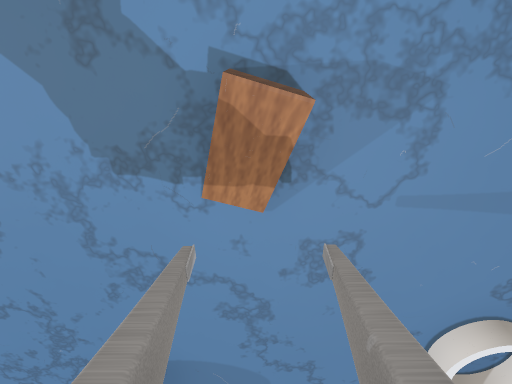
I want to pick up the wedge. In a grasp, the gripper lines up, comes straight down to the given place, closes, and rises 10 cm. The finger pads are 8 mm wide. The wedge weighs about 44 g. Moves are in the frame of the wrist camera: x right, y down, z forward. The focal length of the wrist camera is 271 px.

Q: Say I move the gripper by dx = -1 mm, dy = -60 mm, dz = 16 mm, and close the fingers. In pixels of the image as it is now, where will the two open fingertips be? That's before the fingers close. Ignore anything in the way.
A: [199, 141] and [314, 139]

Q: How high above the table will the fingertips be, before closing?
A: 16 mm

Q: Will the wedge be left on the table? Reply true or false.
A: false

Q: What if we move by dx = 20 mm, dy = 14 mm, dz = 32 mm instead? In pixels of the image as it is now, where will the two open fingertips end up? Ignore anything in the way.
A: [238, 261] and [342, 260]

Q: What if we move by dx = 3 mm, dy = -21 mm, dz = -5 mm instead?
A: [199, 211] and [331, 210]

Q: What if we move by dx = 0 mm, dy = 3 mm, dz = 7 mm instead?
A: [198, 253] and [319, 252]

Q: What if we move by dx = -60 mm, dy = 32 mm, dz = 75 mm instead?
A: [140, 270] and [223, 269]

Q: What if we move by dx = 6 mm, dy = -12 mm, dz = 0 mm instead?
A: [207, 228] and [335, 226]

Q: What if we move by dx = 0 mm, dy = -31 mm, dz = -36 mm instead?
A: [174, 191] and [346, 189]

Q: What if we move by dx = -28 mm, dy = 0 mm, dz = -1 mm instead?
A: [140, 251] and [269, 250]
